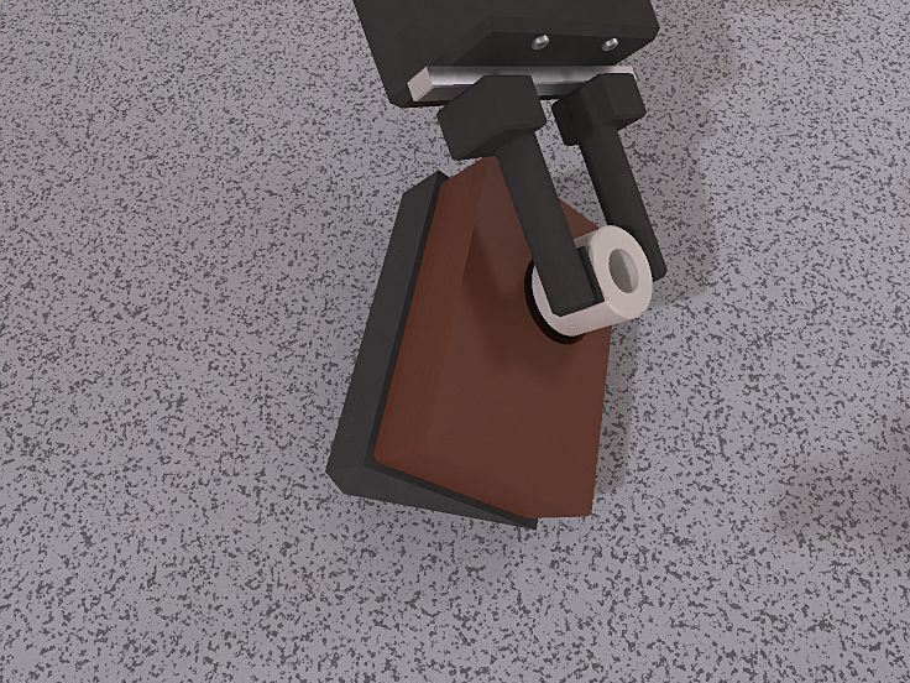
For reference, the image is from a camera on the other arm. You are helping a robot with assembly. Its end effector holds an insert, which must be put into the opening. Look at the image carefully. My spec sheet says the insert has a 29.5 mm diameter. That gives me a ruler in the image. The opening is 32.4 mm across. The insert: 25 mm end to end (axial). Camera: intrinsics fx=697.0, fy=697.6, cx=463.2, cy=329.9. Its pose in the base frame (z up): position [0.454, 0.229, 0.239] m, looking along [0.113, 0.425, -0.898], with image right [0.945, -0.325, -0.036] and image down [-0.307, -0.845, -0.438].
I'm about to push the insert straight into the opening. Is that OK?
Yes. It's lined up and straight, so slide it straight in.

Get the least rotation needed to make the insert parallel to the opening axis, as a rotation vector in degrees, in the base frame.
[0, 0, 0]

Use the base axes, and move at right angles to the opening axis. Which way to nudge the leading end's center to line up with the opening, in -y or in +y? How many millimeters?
-y, 1 mm

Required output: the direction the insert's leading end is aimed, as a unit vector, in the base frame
[-0.57, 0.33, -0.75]

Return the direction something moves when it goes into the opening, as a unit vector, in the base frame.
[-0.58, 0.33, -0.75]

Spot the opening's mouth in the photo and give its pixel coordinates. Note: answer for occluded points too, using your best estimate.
(559, 297)

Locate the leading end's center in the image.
(564, 292)

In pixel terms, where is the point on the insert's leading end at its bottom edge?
(579, 334)

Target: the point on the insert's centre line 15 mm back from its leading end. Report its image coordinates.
(599, 279)

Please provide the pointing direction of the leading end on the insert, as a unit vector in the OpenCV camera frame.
[-0.62, 0.22, 0.75]

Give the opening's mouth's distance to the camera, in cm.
23.5 cm

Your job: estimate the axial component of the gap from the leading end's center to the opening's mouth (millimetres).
3 mm

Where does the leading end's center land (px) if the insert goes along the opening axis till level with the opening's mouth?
(558, 294)
